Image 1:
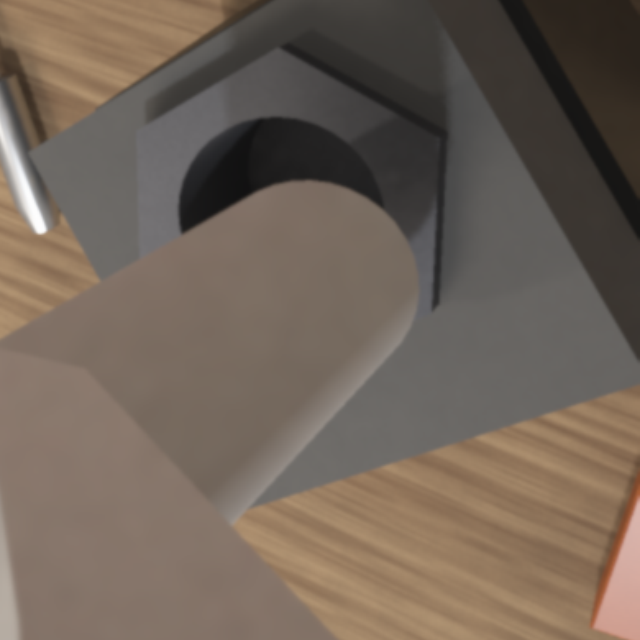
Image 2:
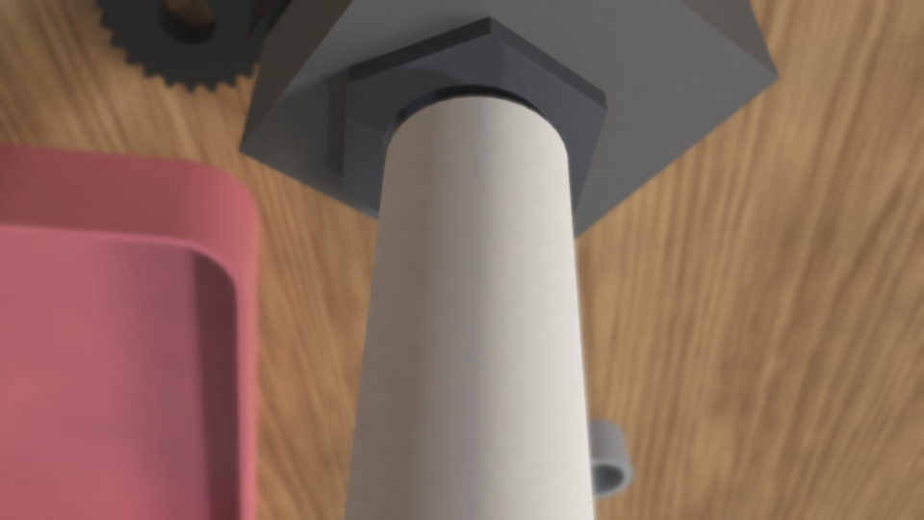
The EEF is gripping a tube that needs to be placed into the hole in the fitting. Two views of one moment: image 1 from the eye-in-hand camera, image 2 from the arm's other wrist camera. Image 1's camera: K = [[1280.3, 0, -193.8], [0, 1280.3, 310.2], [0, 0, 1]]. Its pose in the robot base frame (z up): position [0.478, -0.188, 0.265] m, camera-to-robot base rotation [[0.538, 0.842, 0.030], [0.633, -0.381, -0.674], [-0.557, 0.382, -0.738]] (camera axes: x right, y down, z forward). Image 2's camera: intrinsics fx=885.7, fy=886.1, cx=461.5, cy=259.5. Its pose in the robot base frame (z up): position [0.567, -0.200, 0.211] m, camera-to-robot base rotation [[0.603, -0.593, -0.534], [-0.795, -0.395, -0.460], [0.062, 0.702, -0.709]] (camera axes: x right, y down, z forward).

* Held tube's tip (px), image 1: (307,282)
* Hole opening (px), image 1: (276,217)
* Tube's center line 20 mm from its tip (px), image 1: (248,329)
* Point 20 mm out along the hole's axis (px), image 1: (219,260)
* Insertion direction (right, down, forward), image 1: [0.60, -0.30, 0.74]
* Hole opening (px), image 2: (469,153)
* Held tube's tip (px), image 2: (476,167)
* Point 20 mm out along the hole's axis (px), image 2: (470,252)
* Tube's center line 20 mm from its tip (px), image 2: (474,283)
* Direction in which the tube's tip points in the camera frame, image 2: [0.03, -0.76, 0.64]
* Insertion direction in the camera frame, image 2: [-0.01, -0.75, 0.66]
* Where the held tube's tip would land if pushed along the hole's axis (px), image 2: (475,108)
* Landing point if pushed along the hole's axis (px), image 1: (339,253)
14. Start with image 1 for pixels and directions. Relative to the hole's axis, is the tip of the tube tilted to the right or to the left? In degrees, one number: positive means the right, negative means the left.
0
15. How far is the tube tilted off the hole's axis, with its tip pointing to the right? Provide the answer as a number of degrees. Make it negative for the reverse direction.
0
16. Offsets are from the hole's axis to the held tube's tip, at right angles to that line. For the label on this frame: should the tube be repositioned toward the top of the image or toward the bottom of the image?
Top
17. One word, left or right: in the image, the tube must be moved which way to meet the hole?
left
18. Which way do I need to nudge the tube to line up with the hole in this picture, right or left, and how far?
Left, 8 mm
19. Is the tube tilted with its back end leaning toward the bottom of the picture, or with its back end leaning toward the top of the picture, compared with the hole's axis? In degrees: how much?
2 deg up
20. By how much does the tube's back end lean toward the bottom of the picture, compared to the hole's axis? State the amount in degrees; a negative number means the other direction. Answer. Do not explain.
-2
